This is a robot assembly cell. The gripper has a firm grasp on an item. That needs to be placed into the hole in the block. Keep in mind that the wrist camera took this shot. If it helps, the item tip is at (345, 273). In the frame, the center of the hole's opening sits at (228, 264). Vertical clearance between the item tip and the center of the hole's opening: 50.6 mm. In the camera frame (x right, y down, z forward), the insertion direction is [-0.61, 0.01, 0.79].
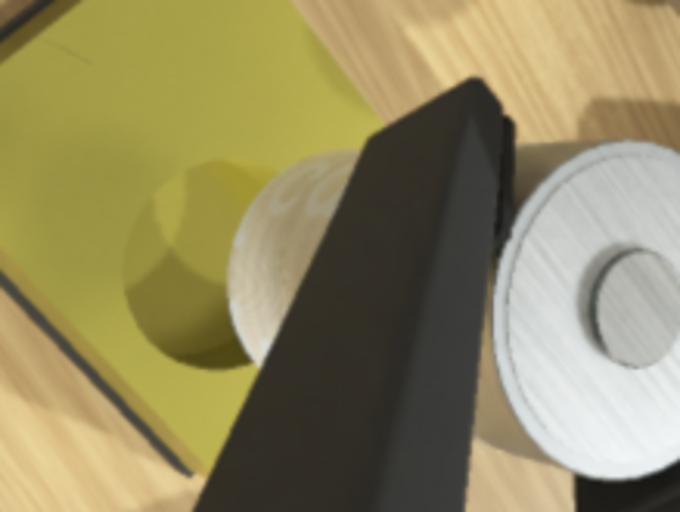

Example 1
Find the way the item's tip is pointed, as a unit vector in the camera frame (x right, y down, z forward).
[-0.61, 0.06, 0.79]
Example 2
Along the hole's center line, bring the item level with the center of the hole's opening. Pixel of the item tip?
(201, 241)
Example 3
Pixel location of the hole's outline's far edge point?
(321, 285)
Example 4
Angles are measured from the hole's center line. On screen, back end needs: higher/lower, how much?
Lower, 2.6°
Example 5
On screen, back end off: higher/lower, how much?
Higher, 2.6°
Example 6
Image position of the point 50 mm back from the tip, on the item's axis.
(567, 299)
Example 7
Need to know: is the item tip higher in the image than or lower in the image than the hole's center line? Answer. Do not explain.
Higher
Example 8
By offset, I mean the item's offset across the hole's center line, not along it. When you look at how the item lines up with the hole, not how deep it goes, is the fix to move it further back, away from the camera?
Yes
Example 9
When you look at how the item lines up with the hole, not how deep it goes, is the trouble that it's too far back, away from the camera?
No
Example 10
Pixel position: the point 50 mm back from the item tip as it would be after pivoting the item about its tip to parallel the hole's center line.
(566, 322)
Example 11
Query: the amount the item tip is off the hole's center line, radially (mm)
6 mm
